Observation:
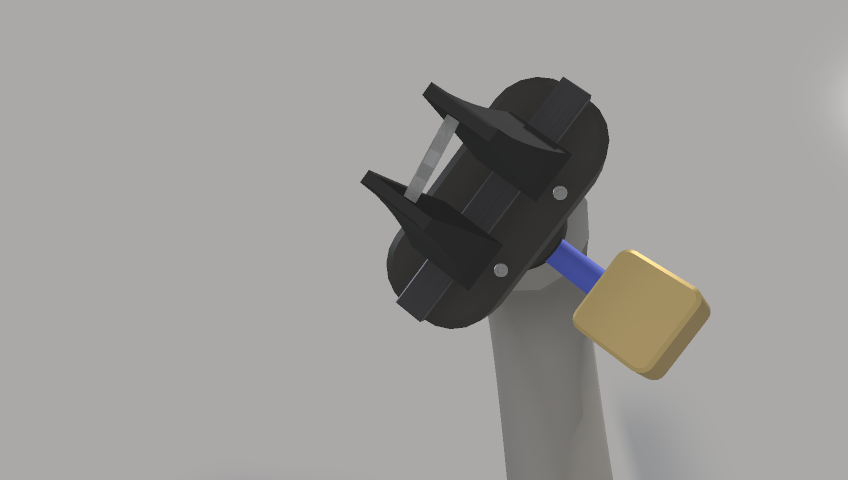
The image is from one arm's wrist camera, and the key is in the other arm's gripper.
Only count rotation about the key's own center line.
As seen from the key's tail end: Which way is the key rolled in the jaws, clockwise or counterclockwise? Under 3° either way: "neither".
clockwise
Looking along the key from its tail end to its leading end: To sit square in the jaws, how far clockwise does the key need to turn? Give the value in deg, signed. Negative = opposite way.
-7.7
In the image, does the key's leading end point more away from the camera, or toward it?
toward
